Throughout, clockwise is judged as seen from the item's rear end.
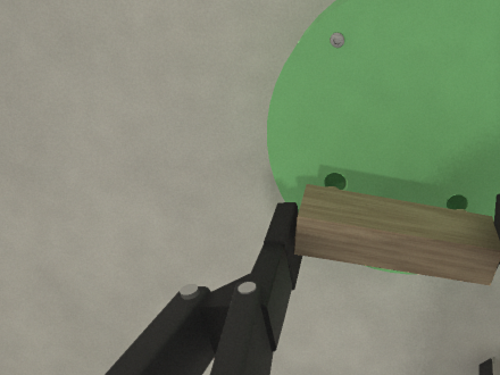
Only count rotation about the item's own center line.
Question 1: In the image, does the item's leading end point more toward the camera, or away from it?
Away
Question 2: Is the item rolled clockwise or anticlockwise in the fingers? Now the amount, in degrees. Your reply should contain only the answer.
Clockwise, 14°
